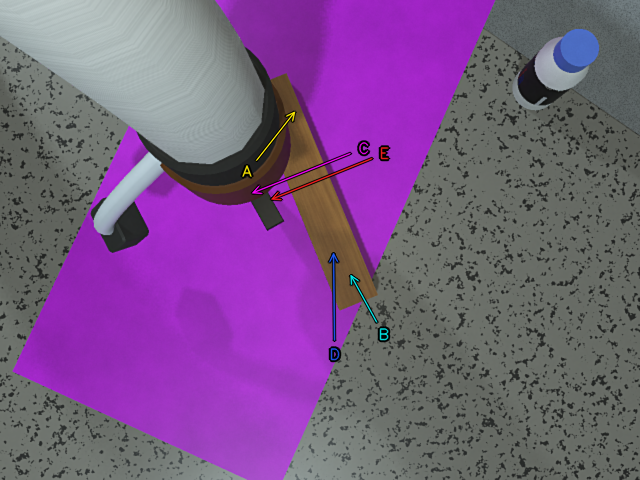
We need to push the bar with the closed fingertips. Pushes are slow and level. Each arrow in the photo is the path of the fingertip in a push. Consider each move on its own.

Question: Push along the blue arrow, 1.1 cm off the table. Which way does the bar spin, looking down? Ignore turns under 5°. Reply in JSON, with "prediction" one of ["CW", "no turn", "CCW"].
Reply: {"prediction": "CCW"}

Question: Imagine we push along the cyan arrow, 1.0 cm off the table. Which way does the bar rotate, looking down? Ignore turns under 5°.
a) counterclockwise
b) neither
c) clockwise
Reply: b
